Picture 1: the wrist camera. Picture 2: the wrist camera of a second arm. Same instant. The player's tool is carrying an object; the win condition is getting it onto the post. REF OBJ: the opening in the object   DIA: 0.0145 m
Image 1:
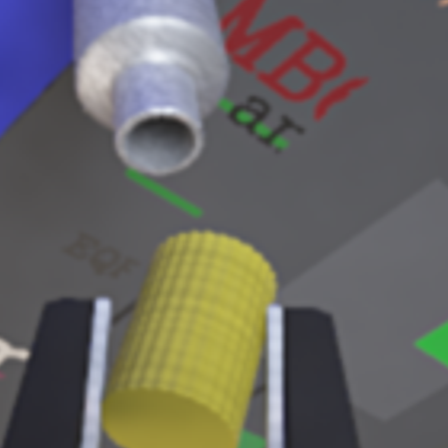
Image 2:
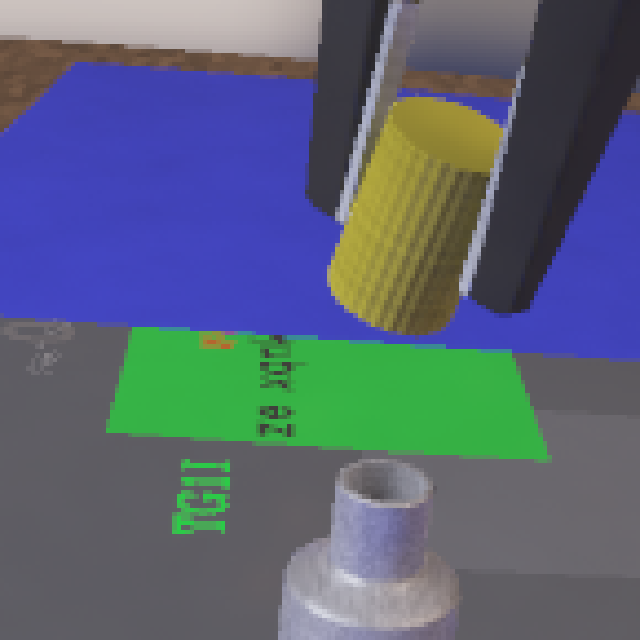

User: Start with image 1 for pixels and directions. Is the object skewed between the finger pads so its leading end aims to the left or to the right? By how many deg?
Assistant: 12° right
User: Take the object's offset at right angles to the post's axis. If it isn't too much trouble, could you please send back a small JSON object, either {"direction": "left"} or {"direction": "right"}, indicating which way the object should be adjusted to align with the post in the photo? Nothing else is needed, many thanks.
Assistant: {"direction": "left"}
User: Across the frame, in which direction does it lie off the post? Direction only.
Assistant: right
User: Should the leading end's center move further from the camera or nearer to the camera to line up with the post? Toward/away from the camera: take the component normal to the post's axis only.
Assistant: Nearer
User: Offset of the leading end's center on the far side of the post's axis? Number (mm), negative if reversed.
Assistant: 3.3
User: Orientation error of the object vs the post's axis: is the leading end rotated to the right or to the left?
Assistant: Right
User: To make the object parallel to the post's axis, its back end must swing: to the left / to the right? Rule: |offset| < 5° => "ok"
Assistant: Right
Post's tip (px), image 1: (159, 143)
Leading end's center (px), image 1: (213, 277)
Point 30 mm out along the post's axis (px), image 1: (176, 290)
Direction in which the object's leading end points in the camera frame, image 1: [0.27, -0.78, 0.56]
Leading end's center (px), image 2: (390, 293)
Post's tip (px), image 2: (385, 481)
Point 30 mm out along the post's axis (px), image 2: (409, 280)
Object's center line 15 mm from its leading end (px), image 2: (428, 203)
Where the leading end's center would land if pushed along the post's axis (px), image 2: (371, 461)
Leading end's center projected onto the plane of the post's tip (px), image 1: (195, 154)
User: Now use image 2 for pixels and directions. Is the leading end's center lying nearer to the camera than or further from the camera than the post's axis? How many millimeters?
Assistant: 5.7 mm further
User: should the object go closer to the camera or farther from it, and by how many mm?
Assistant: closer to the camera, 5.7 mm
